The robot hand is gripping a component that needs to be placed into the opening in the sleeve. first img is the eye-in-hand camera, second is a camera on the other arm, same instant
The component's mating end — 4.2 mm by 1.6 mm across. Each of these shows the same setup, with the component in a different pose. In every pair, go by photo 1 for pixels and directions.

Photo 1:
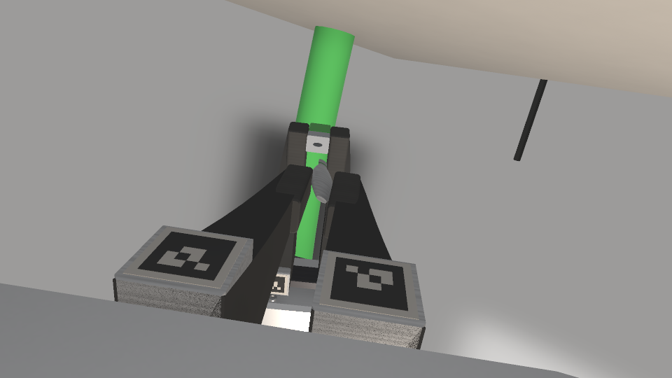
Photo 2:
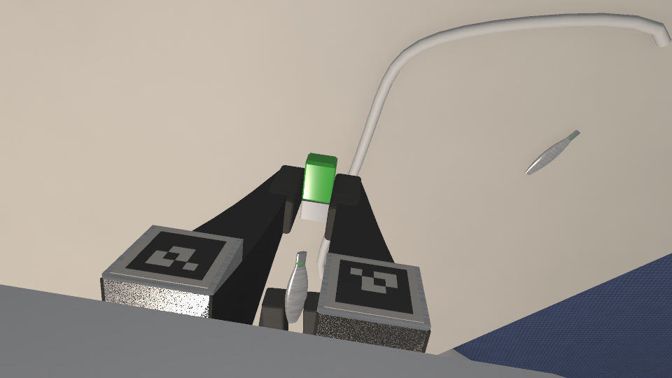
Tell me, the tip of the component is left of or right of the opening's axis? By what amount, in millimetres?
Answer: right, 3.4 mm
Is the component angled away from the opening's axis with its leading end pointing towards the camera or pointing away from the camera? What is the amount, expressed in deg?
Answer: away, 2°
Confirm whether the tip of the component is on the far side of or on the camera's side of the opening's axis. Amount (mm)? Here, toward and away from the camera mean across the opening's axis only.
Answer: far side, 1.7 mm
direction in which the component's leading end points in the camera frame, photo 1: [-0.02, -0.37, 0.93]

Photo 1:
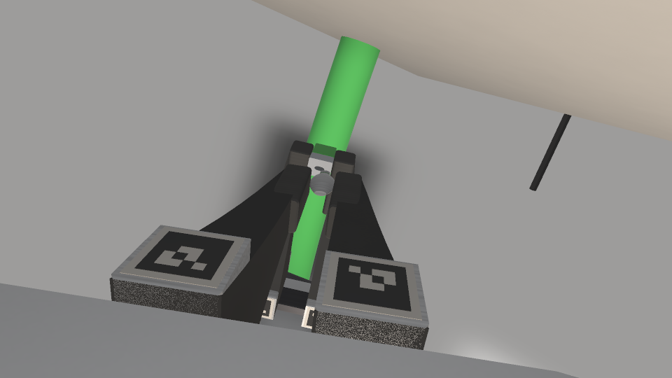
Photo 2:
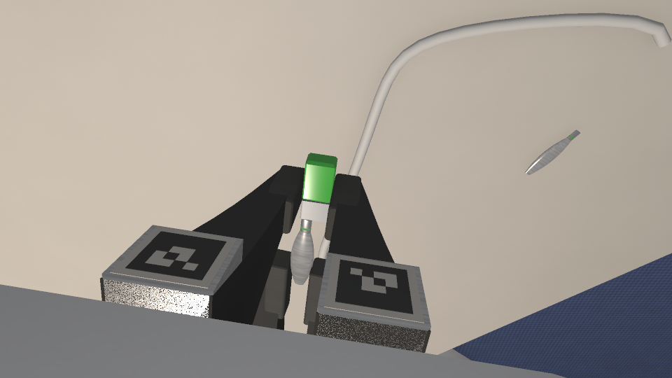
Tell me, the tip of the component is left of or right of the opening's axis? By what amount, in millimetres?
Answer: right, 3.0 mm
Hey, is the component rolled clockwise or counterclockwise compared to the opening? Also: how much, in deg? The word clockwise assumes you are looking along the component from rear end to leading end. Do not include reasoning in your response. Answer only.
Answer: counterclockwise, 5°
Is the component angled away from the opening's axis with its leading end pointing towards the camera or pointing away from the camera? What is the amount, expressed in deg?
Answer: away, 10°
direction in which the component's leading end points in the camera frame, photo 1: [0.02, -0.21, 0.98]
